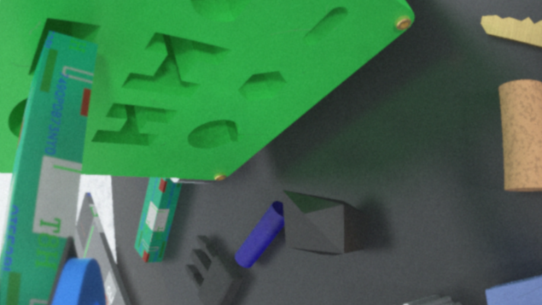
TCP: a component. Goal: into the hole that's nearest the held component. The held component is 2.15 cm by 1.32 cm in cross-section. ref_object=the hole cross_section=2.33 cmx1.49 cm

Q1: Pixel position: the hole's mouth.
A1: (62,51)

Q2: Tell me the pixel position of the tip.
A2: (63,62)

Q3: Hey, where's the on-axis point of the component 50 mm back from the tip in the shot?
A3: (35,233)

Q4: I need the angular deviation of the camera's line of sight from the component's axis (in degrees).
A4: 47 degrees

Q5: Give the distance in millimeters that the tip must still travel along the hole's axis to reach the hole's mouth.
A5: 4 mm

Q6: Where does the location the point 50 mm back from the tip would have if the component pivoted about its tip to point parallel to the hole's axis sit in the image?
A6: (80,234)

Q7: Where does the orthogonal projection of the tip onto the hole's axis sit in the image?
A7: (63,62)

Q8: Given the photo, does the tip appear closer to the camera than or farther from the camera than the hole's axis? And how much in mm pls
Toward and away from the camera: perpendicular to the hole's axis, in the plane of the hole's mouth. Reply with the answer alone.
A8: 0 mm

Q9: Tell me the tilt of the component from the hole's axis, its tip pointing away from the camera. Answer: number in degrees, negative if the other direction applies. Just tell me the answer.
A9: 2

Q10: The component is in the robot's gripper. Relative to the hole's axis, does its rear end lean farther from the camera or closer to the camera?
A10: closer

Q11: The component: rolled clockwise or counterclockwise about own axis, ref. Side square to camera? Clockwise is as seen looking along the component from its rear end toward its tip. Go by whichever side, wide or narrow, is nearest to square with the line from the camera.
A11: clockwise

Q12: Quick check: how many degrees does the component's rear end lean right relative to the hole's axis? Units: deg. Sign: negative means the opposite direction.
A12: -11

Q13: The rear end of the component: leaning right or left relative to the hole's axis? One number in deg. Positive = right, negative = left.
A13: -11

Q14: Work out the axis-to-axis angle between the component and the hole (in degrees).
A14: 12 degrees

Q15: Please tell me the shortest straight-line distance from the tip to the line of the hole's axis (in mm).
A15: 0 mm
